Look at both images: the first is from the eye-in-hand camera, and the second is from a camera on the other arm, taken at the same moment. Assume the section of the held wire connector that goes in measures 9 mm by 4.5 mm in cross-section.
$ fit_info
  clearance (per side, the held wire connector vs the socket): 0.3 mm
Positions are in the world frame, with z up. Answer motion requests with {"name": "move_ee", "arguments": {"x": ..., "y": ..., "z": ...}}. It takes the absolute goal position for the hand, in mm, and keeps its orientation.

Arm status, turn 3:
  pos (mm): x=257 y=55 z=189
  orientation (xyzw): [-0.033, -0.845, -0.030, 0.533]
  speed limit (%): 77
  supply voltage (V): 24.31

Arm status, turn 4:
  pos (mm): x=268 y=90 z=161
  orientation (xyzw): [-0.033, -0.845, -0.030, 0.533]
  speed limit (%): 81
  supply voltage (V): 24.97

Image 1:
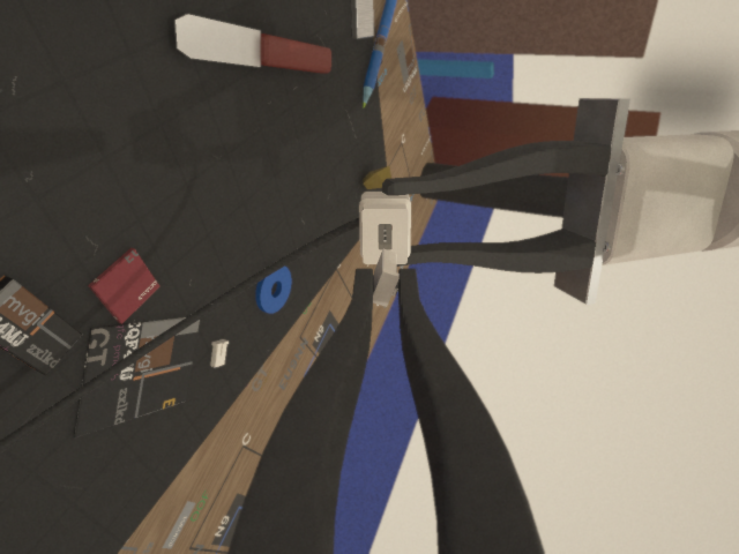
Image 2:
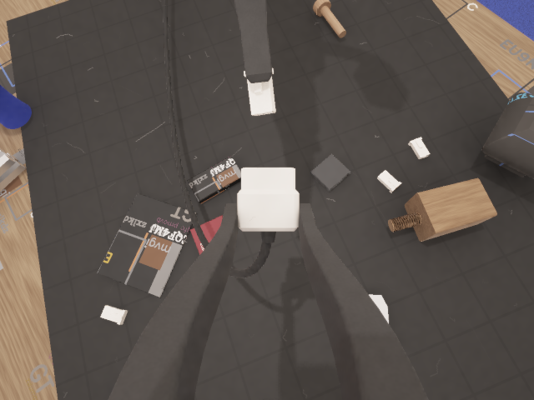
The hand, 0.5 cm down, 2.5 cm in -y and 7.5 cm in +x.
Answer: {"name": "move_ee", "arguments": {"x": 343, "y": 65, "z": 156}}
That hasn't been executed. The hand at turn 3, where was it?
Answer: x=257 y=55 z=189
